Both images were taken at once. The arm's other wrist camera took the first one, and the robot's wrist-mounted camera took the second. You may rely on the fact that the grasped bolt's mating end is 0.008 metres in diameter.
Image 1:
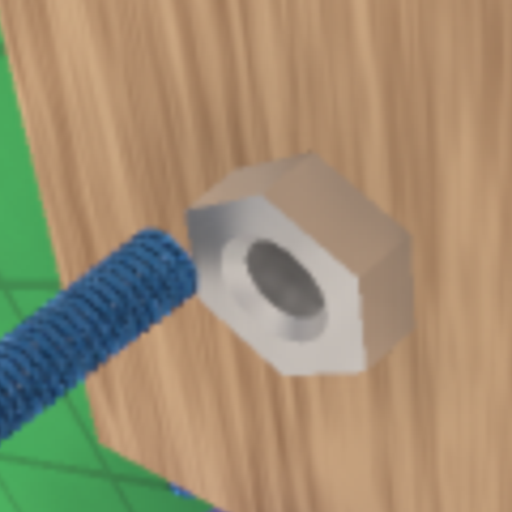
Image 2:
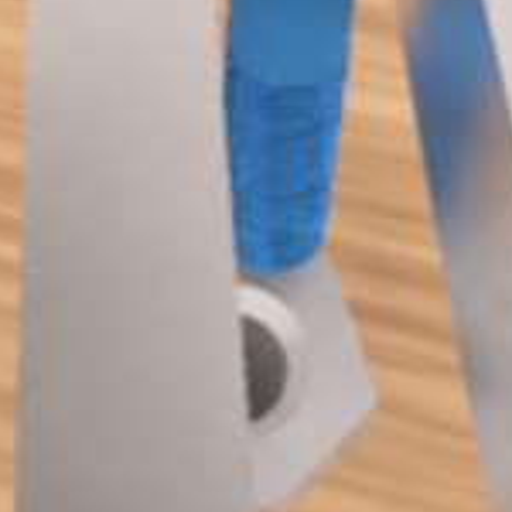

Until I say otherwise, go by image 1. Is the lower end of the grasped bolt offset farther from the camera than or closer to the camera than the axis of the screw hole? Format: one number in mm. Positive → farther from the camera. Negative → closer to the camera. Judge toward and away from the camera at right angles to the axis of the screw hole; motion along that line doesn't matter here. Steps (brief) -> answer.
Image 1: tip at [170, 260], screw hole at [272, 289]
Image 2: tip at [271, 224], screw hole at [229, 362]
Let g be the gap along the axis, d the offset away from image 1's camera, and s the offset downward in image 1
s ≈ -7.9 mm
In image 1 it looks 4.7 mm out along the axis: 0.84 g + 0.54 d + 0.02 s = 4.7
In image 2 it looks 1.2 mm across the axis (right is positive): -0.72 d - 0.7 s = 1.2
Solving: g = 1.9 mm, d = 6.0 mm
Answer: 6.0
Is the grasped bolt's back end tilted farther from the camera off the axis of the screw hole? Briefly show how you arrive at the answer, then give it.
If it were straight, the grasped bolt would be seen about 59° from end-on
It's seen about 64° from end-on
Its back end leans 64 - 59 = 5° farther from the camera, so its tip points closer to the camera
Answer: yes
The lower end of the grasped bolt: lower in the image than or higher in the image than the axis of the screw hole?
higher
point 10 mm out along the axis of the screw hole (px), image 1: [194, 356]
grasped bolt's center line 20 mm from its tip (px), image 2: [283, 89]
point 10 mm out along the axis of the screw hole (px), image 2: [237, 317]
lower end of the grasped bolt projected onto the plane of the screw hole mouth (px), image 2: [269, 234]
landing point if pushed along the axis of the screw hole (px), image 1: [184, 248]
